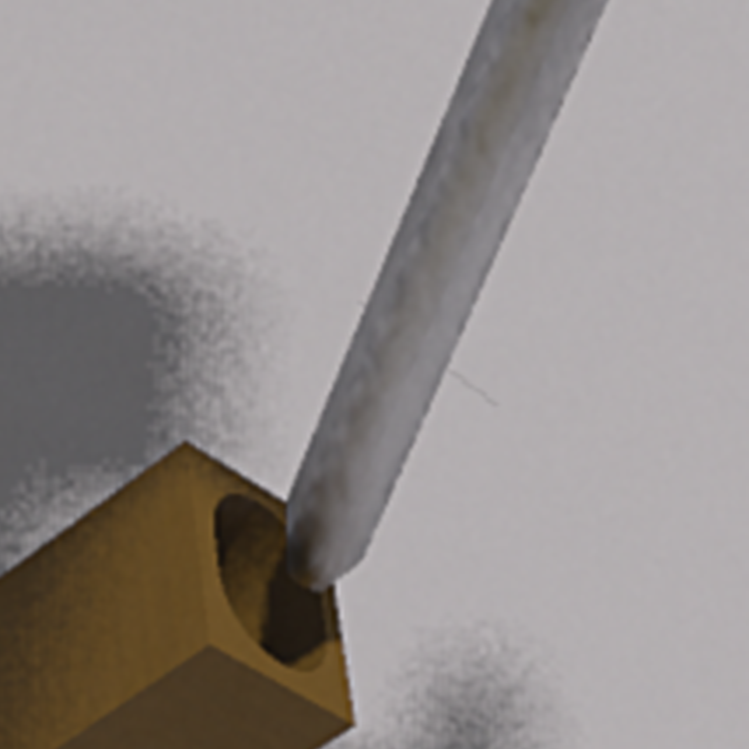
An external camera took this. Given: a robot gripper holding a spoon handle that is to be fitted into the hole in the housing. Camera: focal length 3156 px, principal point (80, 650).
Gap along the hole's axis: 2.3 mm
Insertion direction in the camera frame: [-0.69, 0.48, 0.54]
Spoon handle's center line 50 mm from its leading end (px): (537, 27)
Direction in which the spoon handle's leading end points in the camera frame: [-0.27, 0.73, 0.63]
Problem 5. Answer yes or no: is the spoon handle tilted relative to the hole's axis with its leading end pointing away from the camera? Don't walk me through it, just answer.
Yes
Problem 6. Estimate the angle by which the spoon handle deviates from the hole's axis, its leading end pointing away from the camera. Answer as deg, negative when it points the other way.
13
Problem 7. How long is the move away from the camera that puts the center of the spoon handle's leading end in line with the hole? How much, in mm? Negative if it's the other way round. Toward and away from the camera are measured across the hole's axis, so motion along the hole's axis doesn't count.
-2.8
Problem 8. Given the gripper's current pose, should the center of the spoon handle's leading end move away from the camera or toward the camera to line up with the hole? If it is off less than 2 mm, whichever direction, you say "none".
Toward
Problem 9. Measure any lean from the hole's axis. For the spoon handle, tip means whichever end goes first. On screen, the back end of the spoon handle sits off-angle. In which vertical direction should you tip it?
Down
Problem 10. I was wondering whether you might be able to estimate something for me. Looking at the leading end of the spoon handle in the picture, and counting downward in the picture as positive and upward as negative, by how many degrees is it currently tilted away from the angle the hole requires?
+26°
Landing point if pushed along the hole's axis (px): (288, 577)
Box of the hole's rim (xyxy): [212, 493, 327, 671]
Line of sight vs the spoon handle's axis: 54°
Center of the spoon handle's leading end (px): (309, 563)
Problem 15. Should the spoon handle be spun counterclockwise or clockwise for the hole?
Counterclockwise
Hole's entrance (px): (270, 581)
